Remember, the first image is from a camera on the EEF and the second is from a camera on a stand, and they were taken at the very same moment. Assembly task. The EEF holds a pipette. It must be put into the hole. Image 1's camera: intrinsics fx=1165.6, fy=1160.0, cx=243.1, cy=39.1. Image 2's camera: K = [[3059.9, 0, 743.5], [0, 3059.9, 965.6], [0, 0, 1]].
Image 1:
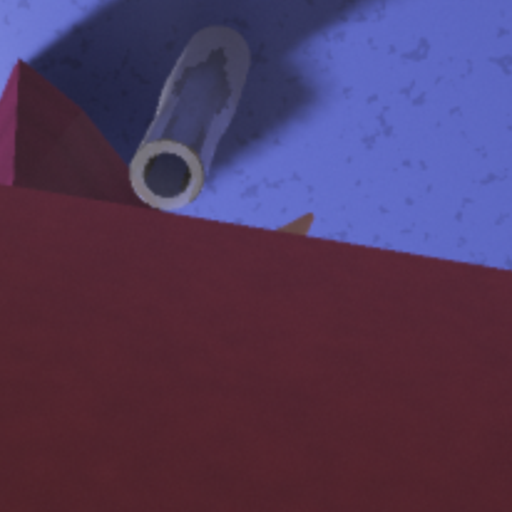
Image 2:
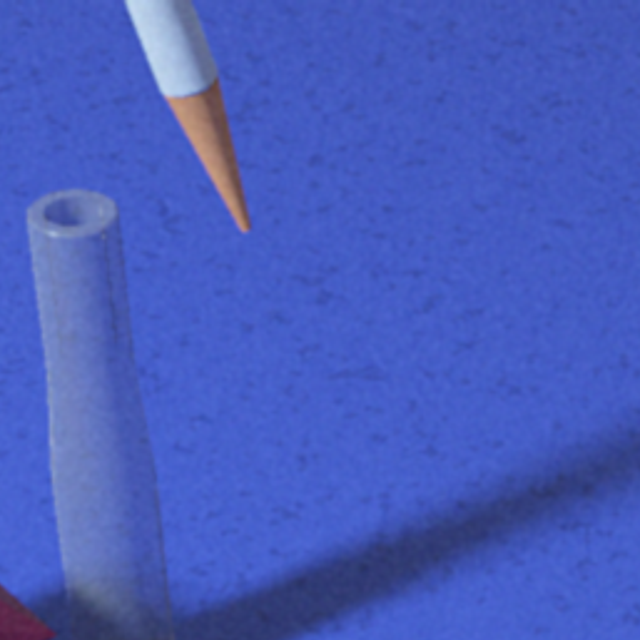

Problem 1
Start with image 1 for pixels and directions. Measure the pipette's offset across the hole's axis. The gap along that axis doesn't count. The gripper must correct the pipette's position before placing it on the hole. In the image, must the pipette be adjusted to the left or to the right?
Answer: To the left
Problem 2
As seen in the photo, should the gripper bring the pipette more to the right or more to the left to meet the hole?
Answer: It should bring it more to the left.
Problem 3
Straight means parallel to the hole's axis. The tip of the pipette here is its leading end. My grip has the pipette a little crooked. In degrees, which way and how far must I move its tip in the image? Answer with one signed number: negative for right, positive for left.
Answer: 16°
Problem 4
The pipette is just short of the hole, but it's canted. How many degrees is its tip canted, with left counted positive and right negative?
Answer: -16°
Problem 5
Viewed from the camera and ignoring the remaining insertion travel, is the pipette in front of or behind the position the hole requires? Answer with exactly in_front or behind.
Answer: behind
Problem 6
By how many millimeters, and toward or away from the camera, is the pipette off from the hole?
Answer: 1.2 mm away from the camera.
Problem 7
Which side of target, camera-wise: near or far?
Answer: Far.
